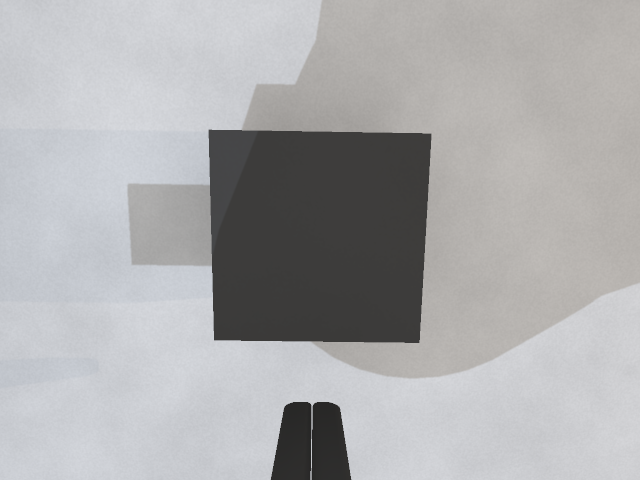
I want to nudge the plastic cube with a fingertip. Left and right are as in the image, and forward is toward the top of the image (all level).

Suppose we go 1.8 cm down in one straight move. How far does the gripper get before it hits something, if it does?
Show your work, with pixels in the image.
Path of the gripper's tip: (312, 410) to (312, 377)
Height above the table: 4.3 cm to 2.5 cm
Nothing is in the way.
Answer: All the way
